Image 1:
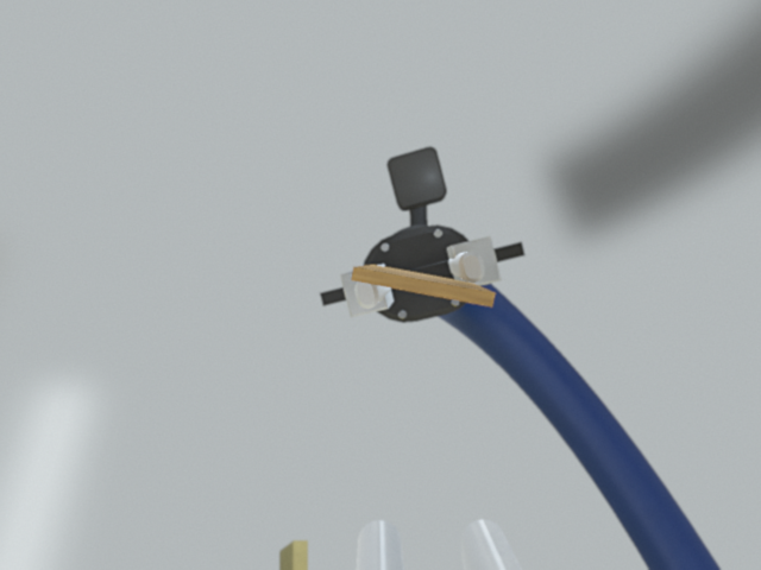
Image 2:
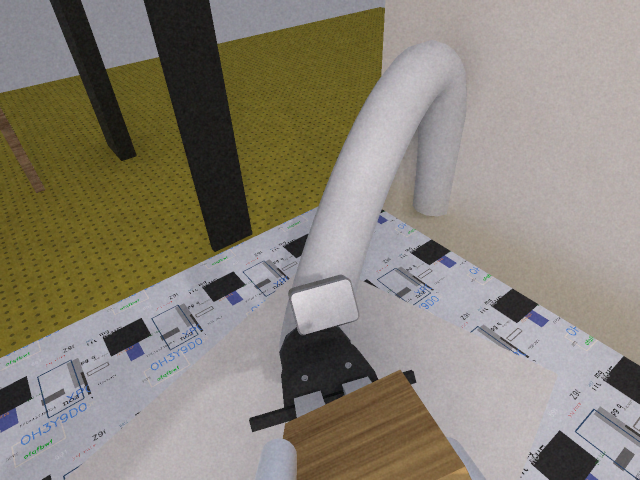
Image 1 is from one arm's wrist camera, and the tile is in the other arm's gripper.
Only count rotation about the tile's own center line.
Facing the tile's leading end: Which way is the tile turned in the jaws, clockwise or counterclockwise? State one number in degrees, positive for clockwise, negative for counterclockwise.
+25
